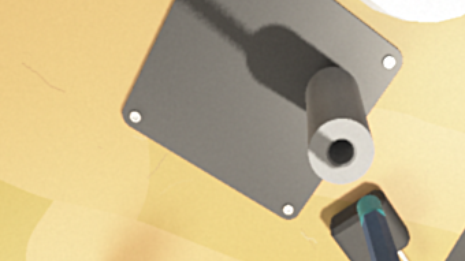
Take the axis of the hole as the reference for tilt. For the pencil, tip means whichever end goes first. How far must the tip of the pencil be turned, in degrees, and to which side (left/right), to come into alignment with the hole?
2.0 degrees, right
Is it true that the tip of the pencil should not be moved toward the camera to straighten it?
No
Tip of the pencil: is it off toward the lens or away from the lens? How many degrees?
Away from the lens, 2.0°
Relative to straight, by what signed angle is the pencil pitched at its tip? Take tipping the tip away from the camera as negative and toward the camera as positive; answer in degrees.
-2.0°
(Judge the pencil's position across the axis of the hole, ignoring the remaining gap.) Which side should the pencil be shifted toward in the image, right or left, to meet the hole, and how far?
Left, 5.4 mm
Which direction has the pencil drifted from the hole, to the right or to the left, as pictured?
It has drifted to the right.
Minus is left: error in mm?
5.4 mm
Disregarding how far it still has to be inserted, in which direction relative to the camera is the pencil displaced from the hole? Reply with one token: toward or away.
away
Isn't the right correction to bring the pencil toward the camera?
Yes
